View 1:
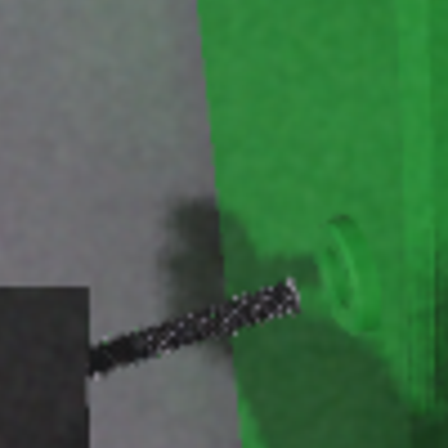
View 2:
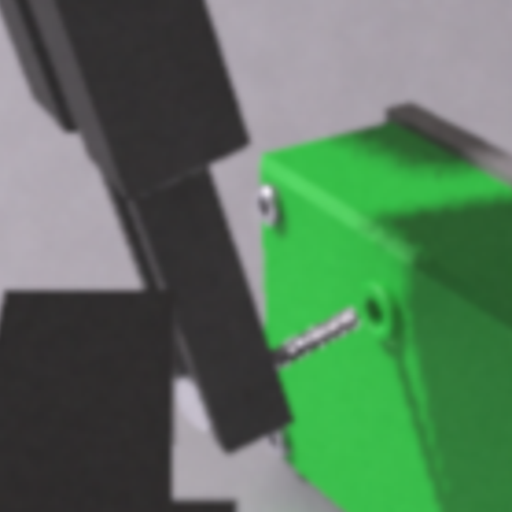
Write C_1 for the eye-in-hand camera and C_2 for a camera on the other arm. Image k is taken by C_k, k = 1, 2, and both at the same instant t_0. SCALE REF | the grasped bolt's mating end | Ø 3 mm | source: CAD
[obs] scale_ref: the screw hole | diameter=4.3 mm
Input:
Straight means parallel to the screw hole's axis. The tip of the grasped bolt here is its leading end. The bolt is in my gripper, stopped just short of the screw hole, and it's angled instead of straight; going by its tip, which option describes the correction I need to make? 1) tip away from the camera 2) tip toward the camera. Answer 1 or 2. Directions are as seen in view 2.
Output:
2

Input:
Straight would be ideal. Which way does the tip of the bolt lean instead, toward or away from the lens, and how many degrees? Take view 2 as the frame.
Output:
Away from the lens, 4°

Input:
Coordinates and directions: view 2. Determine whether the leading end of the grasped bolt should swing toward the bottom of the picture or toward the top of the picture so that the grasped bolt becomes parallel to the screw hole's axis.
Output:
Down

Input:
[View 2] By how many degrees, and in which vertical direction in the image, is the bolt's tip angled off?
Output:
10° up

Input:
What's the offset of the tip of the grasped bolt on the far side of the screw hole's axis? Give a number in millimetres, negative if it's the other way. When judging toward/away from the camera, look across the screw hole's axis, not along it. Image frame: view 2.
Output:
0
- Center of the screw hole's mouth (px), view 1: (335, 279)
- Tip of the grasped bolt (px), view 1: (297, 294)
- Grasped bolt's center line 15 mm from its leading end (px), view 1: (102, 357)
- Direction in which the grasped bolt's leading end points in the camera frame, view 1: [0.95, -0.31, -0.01]
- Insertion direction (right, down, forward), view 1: [0.96, -0.23, 0.17]
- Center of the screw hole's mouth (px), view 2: (373, 315)
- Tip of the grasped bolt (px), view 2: (353, 317)
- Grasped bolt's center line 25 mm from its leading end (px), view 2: (204, 398)
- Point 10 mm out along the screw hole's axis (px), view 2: (308, 334)
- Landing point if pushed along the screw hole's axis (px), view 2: (373, 311)
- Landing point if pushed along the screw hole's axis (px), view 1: (337, 283)
